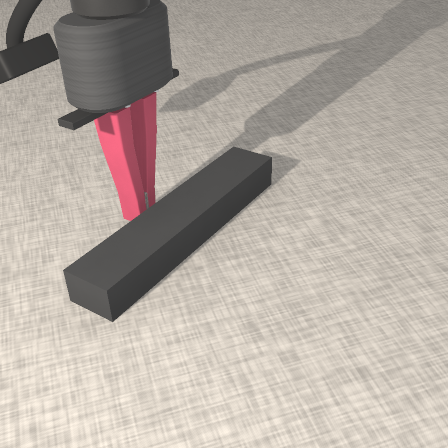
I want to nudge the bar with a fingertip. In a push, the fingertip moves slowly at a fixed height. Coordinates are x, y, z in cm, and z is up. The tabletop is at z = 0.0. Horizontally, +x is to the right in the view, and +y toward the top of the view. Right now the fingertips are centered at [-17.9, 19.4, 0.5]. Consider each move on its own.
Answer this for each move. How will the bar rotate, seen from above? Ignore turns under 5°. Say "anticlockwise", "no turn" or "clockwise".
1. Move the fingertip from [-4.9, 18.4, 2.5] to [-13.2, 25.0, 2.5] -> anticlockwise
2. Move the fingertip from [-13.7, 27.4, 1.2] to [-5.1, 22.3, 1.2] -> clockwise
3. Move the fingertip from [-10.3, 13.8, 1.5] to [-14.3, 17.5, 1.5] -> no turn
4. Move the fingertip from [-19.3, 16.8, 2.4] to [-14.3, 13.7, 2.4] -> anticlockwise
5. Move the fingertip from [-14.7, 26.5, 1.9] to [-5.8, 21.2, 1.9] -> clockwise
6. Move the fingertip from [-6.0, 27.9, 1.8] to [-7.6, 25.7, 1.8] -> no turn
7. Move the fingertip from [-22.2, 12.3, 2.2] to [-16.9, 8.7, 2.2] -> anticlockwise
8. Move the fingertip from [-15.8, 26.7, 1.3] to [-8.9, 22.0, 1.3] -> clockwise
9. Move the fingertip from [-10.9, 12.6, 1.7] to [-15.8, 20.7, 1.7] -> no turn
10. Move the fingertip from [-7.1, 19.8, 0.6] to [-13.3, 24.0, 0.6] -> anticlockwise
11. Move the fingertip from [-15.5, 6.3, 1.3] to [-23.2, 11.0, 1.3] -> clockwise
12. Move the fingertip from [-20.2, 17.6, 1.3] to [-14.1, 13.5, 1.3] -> anticlockwise
